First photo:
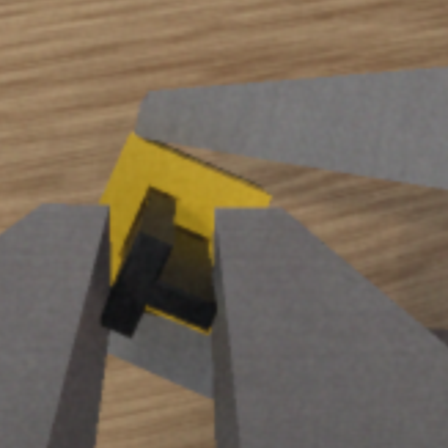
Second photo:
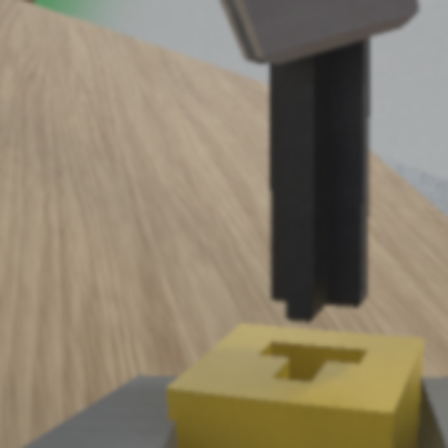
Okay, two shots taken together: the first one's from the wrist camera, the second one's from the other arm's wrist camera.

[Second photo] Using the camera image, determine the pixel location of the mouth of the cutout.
x=306, y=362
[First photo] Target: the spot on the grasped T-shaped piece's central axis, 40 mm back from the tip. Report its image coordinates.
x=166, y=289
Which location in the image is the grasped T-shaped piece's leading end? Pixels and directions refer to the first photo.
x=170, y=238
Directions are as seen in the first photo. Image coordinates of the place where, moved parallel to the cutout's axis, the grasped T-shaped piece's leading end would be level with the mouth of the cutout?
x=170, y=232
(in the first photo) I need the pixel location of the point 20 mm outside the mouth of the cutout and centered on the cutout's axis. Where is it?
x=167, y=256
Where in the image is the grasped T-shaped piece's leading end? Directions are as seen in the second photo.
x=311, y=310
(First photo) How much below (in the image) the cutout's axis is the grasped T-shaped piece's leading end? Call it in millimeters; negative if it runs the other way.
-1
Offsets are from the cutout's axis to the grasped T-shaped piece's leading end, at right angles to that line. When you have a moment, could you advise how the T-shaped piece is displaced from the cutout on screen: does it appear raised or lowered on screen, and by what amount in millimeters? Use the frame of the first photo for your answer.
Raised, 1 mm
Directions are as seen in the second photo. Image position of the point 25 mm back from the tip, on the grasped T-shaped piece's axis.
x=312, y=94
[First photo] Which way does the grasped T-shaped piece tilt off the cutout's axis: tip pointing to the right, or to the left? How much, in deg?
0°
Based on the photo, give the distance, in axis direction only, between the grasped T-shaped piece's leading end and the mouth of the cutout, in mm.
7 mm
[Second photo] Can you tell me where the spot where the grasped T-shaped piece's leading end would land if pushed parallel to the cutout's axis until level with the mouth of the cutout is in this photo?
x=311, y=362
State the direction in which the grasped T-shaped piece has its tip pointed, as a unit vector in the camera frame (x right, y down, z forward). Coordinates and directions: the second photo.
[0.00, 0.98, 0.18]
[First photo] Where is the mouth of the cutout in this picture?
x=169, y=236
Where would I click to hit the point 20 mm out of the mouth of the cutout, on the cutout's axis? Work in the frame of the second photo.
x=306, y=195
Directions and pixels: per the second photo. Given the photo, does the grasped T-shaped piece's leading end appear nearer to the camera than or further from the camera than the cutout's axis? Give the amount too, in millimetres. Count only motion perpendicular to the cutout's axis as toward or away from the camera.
0 mm
